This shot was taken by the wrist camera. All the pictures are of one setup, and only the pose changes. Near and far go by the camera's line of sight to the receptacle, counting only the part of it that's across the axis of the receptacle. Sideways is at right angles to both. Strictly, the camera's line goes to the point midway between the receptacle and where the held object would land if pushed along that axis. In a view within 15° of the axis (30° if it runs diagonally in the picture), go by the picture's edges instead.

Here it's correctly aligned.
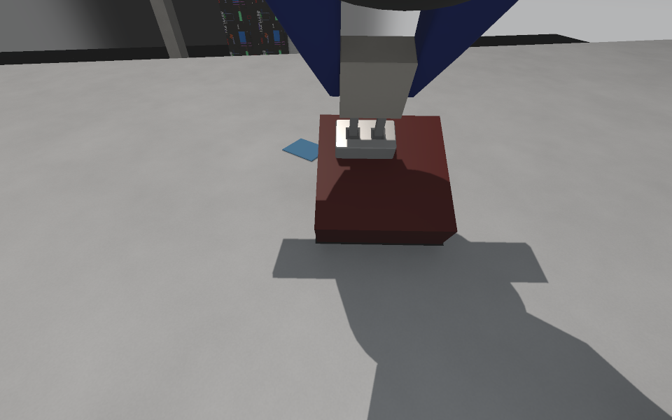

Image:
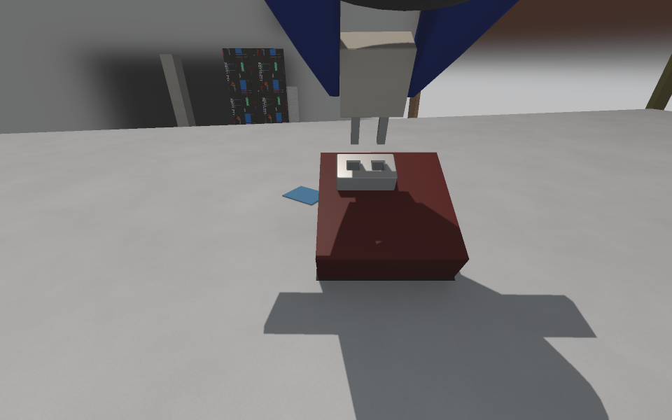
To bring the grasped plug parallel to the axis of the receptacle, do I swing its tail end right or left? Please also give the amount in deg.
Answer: right, 1°
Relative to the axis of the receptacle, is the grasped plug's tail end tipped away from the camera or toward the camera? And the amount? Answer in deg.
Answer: 0°
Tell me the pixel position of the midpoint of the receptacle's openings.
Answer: [366, 165]
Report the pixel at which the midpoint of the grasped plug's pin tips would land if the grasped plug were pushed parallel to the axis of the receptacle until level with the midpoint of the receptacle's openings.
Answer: [365, 158]

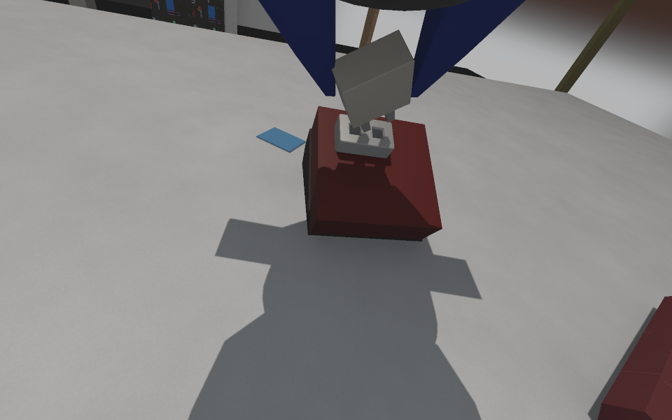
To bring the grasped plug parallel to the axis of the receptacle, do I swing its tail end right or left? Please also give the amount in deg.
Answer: right, 17°
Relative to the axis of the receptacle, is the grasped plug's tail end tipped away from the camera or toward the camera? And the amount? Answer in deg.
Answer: toward, 24°
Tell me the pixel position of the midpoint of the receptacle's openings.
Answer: [367, 131]
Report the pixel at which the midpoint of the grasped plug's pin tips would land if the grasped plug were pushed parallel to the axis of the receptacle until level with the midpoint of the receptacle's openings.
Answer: [372, 131]

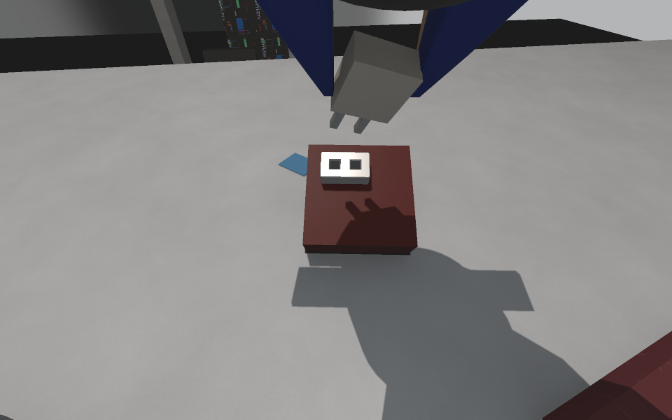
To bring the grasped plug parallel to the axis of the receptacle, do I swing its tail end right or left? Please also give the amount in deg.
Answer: left, 18°
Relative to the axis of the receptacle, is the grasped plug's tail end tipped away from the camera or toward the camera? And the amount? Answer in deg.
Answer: toward, 2°
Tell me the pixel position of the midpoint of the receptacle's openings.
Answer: [345, 164]
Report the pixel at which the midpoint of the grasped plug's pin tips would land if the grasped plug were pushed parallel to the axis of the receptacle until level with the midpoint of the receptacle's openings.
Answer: [343, 160]

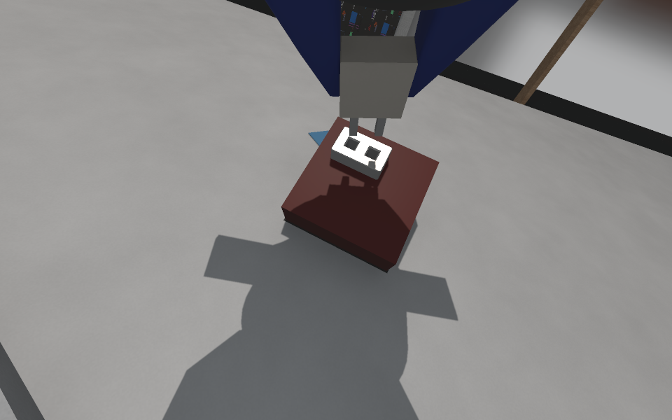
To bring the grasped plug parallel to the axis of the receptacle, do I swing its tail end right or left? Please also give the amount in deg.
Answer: right, 4°
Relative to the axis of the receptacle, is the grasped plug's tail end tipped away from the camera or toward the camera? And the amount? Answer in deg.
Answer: away, 1°
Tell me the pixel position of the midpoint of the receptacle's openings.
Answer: [362, 148]
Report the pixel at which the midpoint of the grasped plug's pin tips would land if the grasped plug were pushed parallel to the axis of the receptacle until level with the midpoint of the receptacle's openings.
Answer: [361, 149]

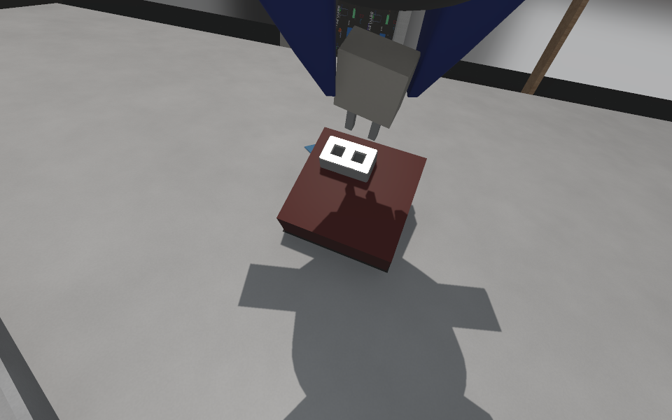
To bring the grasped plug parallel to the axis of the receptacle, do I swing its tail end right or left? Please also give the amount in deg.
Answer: left, 6°
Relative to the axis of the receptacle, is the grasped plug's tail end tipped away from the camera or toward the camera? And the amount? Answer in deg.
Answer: toward, 2°
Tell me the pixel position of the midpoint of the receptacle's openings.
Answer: [348, 153]
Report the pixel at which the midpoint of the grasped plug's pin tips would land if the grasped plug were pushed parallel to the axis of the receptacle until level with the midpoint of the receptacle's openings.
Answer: [359, 155]

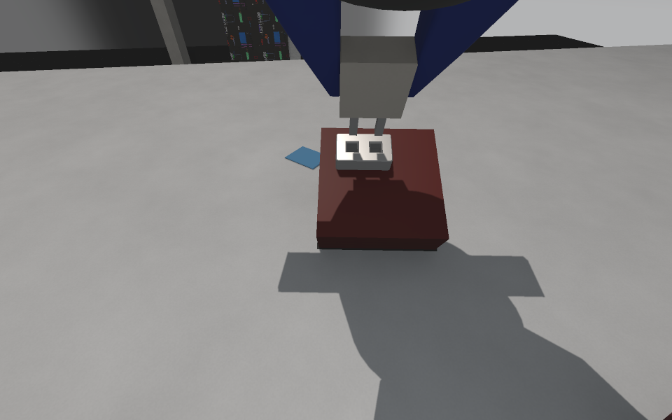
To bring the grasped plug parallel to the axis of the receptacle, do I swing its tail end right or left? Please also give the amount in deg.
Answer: 0°
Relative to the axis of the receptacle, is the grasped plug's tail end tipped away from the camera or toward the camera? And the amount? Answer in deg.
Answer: 0°
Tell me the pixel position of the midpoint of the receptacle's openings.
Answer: [364, 146]
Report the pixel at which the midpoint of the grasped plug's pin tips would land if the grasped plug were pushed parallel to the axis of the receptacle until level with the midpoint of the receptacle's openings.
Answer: [363, 146]

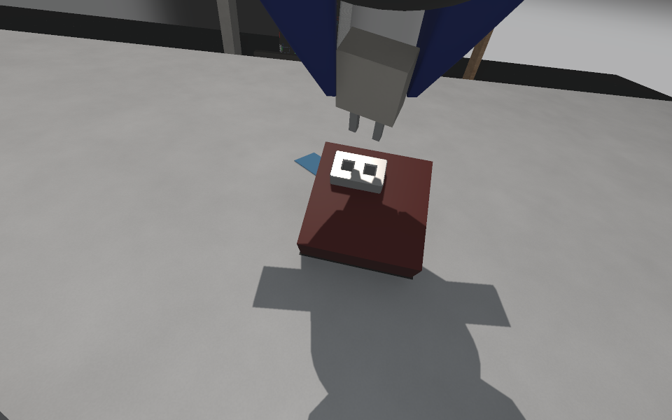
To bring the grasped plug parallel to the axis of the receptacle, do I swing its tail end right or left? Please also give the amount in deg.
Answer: 0°
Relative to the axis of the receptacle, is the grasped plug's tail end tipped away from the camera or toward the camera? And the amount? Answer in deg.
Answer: 0°
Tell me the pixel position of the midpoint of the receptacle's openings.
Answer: [359, 167]
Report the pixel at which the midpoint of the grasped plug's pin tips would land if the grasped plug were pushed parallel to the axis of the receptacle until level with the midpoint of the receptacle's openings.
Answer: [361, 157]
